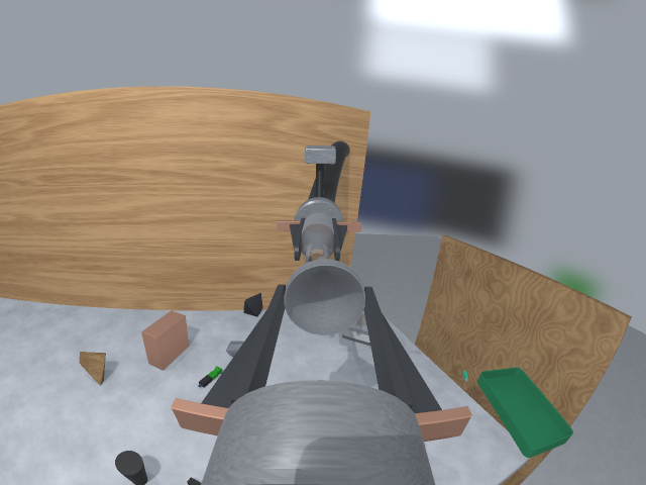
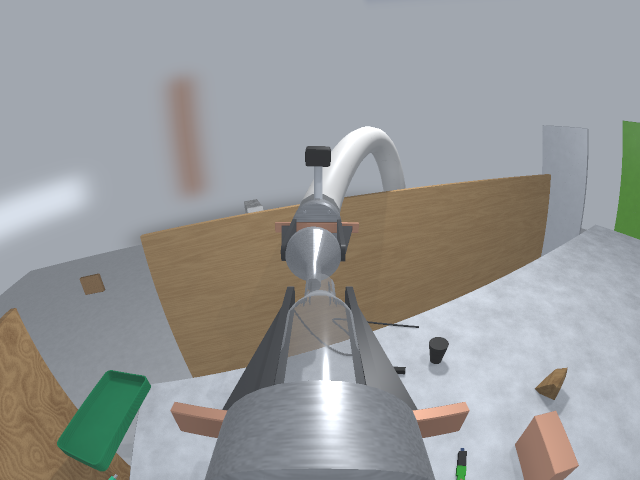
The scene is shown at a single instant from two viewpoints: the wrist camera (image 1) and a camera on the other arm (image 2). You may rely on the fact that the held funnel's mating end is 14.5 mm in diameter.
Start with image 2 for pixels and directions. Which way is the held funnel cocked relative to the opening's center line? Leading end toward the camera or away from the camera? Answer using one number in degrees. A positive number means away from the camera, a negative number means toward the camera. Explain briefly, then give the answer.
Leading end at (313, 285)
50 mm back along its center line: (313, 262)
If it were straight, that would be at (314, 262)
The difference has a component of 0.1 px toward the camera
At about 0.98 px/mm, that's 0.1 / 0.98 = 0.1 mm
Its rear end leans asin(0.1 / 50) = 0° that way
Answer: 0
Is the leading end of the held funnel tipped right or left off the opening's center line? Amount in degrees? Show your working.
Leading end at (313, 285)
50 mm back along its center line: (313, 262)
If it were straight, that would be at (314, 262)
The difference has a component of 1.3 px left
At about 1.06 px/mm, that's 1.3 / 1.06 = 1.2 mm
Its rear end leans asin(1.2 / 50) = 1° that way, so its leading end points right
Answer: 1° right
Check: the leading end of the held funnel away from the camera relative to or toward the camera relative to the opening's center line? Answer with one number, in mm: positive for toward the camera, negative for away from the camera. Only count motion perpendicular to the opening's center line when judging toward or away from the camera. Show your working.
Image 2: leading end at (313, 285), opening at (319, 286)
Image 1: leading end at (322, 262), opening at (316, 261)
Let g be the gap along the axis, d the offset away from image 2's camera, and s the offset to the right in image 2
s ≈ -5.1 mm
In image 2 it looks 1.2 mm out along the axis: 0.44 g - 0.9 d - 0.02 s = 1.2
In image 1 it looks 0.9 mm out along the axis: 0.36 g + 0.93 d + 0.05 s = 0.9
Solving: g = 2.8 mm, d = 0.2 mm
Answer: -0.2
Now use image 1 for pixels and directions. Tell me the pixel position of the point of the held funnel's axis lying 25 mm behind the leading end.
(323, 272)
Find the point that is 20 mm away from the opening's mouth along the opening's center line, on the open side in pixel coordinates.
(316, 269)
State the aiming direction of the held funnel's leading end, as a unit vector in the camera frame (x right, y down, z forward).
[-0.03, -0.30, 0.95]
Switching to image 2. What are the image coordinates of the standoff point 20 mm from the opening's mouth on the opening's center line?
(319, 276)
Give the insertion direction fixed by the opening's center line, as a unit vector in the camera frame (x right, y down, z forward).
[0.00, 0.29, -0.96]
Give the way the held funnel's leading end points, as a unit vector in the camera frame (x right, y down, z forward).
[0.02, 0.29, -0.96]
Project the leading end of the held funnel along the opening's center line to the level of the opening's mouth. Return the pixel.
(313, 286)
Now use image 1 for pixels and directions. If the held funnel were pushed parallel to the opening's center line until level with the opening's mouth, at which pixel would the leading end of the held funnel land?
(322, 261)
